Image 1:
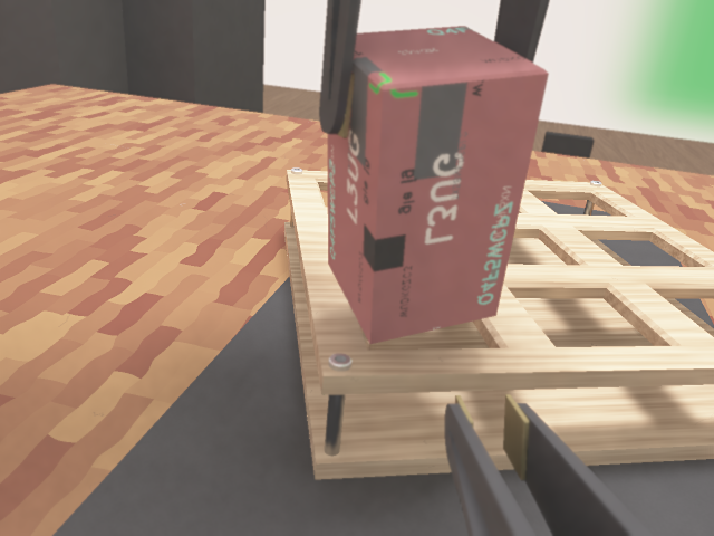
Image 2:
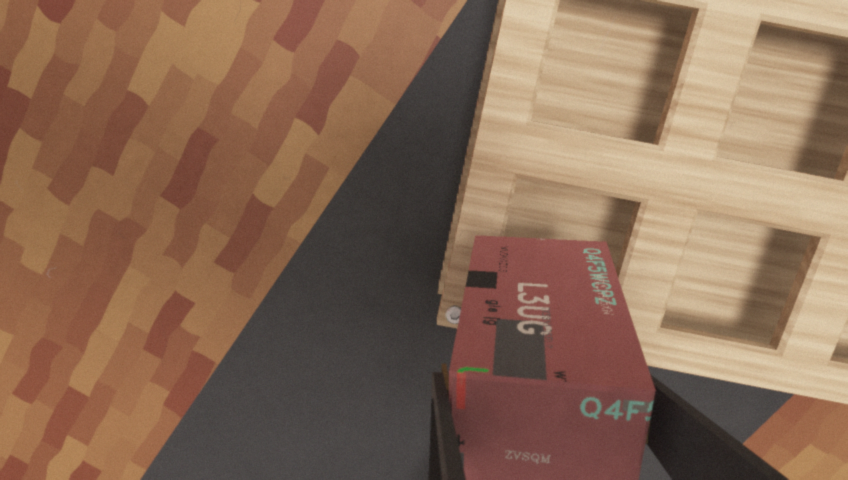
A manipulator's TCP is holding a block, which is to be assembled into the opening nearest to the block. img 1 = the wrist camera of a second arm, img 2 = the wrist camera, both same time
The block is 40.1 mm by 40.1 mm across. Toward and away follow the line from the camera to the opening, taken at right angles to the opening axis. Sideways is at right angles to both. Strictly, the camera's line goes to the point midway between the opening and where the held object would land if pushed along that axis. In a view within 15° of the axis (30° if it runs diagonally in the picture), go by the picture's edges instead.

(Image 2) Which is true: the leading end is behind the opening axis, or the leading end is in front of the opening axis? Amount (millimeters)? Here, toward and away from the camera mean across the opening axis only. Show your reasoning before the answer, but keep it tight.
Image 2: leading end at x=535, y=293, opening at x=564, y=251
Image 1: leading end at x=407, y=290, opening at x=420, y=311
Let g be the gap along the axis, d the offset away from image 2's camera, and s the offset to the right in image 2
s ≈ -15.4 mm
In image 2 it looks 5.9 mm out along the axis: 0.34 g + 0.93 d + 0.1 s = 5.9
In image 1 it looks 5.9 mm out along the axis: 0.88 g - 0.23 d + 0.42 s = 5.9
Solving: g = 14.7 mm, d = 2.6 mm
Answer: 2.6 mm behind
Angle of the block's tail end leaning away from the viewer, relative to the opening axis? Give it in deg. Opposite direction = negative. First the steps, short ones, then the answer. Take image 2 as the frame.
Leading end at x=535, y=293
50 mm back along its center line: x=539, y=389
If it were straight, that would be at x=567, y=364
The difference has a component of 11.8 px away from the viewer
At about 3.71 px/mm, that's 11.8 / 3.71 = 3.2 mm
Its tail end leans asin(3.2 / 50) = 4° that way, so its leading end points toward the viewer
Answer: 4
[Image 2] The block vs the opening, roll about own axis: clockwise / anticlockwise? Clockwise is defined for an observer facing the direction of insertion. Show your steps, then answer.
Across its leading end, its midline runs from x=476, y=289 to x=596, y=297
Matched to the opening, that would run from x=477, y=280 to x=593, y=307
So it's rolled about 11° anticlockwise
Answer: anticlockwise
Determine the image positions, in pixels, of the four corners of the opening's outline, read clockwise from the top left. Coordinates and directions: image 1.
x=350, y=282, x=460, y=283, x=502, y=345, x=371, y=346
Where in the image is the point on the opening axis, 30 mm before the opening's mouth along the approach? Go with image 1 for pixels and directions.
x=433, y=231
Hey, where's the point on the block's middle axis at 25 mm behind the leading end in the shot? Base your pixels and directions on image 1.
x=414, y=222
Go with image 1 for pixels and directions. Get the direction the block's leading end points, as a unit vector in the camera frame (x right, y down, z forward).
[-0.02, 0.80, 0.60]
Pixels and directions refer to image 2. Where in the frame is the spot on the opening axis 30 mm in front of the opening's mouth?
x=584, y=278
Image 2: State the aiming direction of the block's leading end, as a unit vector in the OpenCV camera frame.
[0.17, -0.40, 0.90]
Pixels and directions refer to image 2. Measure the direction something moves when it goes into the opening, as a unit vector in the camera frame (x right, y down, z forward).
[0.05, -0.26, 0.96]
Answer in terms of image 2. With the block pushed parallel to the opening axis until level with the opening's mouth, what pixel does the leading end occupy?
x=528, y=278
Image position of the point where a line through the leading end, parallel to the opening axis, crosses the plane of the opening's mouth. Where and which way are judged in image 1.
x=401, y=330
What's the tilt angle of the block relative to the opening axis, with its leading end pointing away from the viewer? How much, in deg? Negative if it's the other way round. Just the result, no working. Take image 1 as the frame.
11
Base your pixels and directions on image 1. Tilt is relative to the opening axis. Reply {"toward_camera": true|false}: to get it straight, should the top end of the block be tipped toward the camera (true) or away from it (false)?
{"toward_camera": false}
